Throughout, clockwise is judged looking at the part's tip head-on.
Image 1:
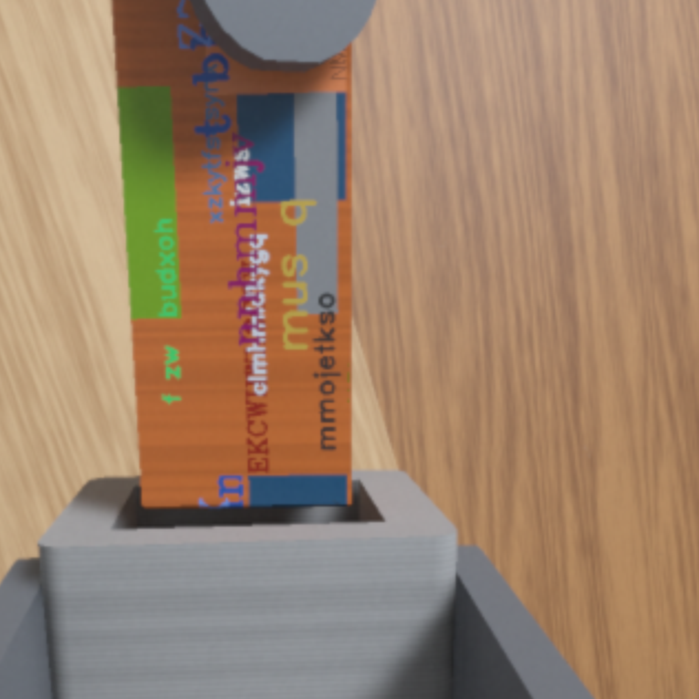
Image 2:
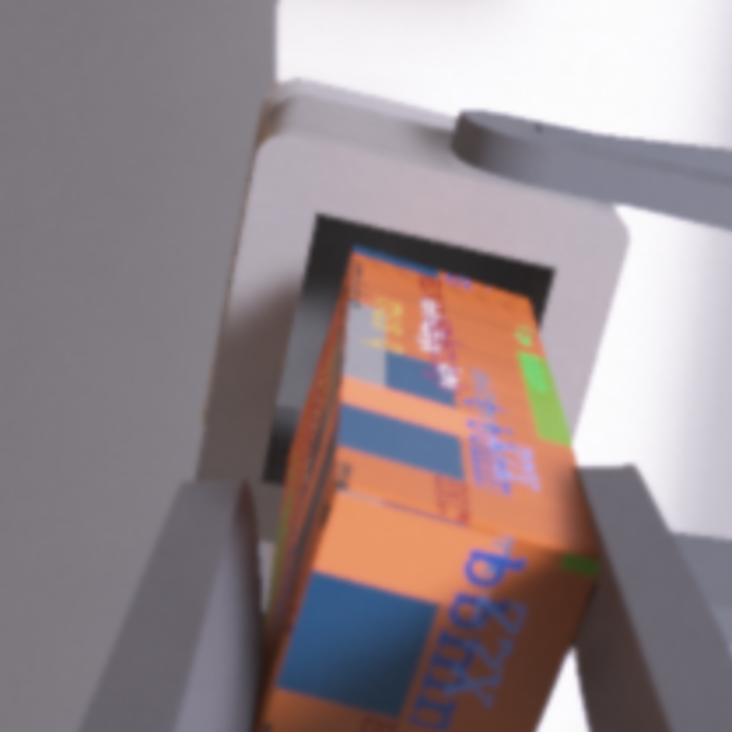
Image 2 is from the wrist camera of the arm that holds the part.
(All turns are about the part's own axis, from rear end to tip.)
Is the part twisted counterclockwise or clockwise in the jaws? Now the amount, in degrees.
Counterclockwise, 19.7°
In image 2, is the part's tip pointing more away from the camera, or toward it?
Away
